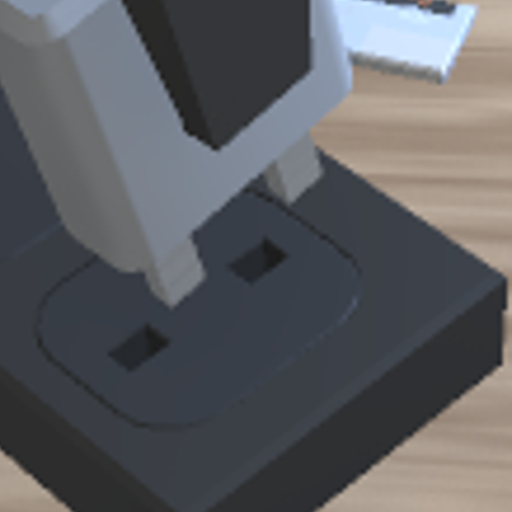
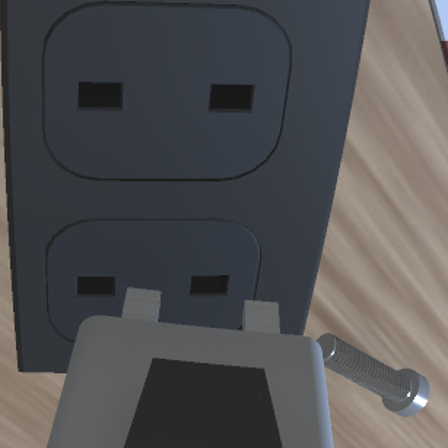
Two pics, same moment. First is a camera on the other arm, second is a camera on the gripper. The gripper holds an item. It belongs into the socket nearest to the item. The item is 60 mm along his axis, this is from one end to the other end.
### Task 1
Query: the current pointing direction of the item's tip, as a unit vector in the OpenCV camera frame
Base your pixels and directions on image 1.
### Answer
[0.24, 0.51, 0.82]
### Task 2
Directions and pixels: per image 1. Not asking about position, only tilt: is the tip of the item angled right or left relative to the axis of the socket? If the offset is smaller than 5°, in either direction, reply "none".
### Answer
right
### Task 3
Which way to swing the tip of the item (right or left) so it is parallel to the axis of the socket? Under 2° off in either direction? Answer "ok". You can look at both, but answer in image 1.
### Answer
left
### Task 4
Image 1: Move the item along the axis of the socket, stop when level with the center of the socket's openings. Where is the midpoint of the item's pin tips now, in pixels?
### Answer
(241, 265)
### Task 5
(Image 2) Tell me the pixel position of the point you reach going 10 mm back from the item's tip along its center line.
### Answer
(199, 336)
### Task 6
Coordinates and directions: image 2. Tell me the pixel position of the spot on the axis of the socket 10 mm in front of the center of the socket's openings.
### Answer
(156, 322)
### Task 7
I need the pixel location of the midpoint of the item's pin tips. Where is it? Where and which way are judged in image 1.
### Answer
(238, 235)
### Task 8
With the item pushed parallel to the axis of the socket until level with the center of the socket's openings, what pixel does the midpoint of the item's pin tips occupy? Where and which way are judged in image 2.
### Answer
(198, 282)
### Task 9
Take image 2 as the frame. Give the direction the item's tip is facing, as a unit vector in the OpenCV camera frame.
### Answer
[0.08, -0.34, 0.94]
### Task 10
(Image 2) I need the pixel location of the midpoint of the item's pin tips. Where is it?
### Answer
(202, 302)
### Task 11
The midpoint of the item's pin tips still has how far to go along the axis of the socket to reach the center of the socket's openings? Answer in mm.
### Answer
5.7 mm
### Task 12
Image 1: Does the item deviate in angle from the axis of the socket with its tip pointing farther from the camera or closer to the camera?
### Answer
farther
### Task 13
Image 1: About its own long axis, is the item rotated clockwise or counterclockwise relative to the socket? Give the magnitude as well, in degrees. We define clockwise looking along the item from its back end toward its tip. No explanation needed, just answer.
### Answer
1.0° clockwise
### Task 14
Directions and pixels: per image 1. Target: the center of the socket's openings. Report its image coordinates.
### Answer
(197, 303)
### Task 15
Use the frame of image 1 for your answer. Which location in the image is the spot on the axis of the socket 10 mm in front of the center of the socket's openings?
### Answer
(192, 251)
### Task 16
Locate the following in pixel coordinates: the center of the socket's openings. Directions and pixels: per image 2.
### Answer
(152, 286)
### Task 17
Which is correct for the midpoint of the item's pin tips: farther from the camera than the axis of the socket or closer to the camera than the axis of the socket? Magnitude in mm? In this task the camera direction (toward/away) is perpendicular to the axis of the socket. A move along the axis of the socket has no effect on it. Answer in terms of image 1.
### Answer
6.4 mm farther
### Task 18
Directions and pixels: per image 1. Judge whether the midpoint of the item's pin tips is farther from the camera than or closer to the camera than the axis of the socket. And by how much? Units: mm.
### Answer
6.4 mm farther
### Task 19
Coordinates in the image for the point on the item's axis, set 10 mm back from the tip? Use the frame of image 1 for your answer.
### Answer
(221, 187)
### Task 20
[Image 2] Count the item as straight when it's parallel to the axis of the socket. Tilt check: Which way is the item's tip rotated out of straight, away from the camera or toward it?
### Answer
The tip is rotated 5.8° away from the camera.
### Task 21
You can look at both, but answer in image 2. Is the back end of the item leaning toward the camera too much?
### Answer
Yes
